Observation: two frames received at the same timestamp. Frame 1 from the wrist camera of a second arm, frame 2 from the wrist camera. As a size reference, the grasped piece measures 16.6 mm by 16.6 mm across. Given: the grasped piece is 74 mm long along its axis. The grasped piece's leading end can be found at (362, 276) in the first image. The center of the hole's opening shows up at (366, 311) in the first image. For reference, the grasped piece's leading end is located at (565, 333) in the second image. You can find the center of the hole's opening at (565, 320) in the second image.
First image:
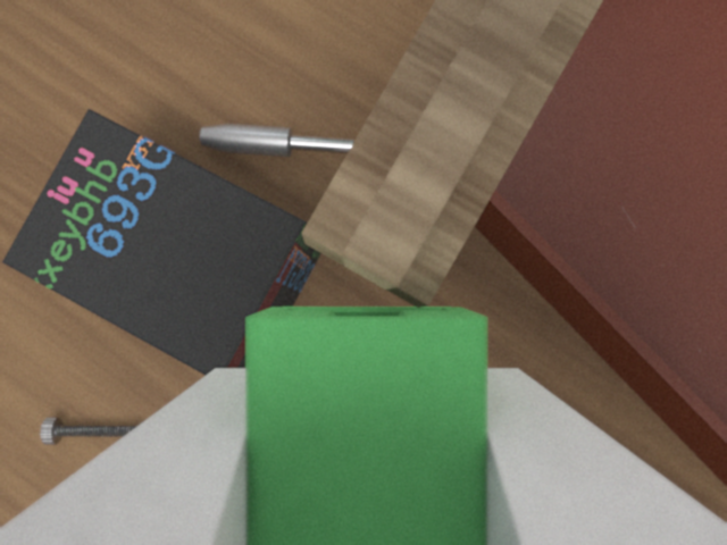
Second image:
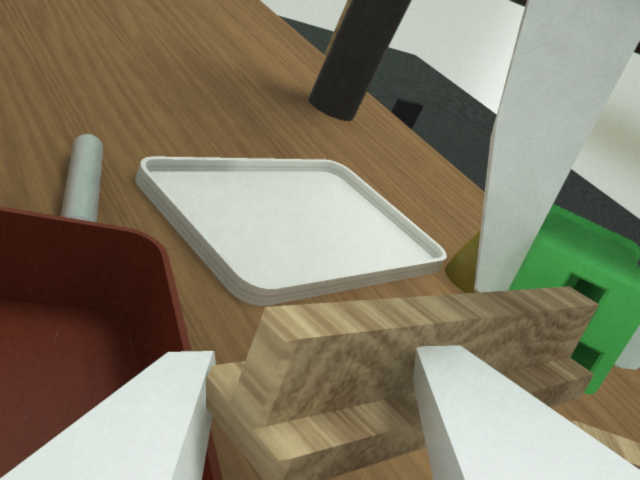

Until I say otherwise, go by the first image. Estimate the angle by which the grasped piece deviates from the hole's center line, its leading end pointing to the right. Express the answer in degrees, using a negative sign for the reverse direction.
-29.8
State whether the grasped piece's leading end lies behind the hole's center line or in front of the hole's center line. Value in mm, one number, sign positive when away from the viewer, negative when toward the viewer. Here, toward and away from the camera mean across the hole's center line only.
+1.1
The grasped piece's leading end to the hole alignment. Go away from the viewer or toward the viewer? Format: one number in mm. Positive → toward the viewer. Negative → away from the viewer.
+1.1
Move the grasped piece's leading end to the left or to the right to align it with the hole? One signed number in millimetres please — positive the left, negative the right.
-0.4
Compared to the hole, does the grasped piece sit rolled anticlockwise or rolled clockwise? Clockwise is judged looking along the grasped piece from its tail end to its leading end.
anticlockwise
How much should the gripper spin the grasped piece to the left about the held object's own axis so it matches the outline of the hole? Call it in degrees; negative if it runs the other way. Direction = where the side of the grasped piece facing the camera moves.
+2.5
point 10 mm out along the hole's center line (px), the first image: (366, 219)
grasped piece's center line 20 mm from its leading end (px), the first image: (453, 118)
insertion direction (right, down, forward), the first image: [0.00, 1.00, 0.00]
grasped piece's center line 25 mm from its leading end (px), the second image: (493, 345)
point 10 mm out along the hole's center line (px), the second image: (566, 339)
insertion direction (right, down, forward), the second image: [0.32, -0.23, 0.92]
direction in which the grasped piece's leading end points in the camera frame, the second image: [0.71, 0.02, 0.70]
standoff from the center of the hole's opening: 3.8 mm
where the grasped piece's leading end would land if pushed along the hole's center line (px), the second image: (565, 326)
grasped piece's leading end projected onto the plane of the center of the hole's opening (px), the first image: (362, 311)
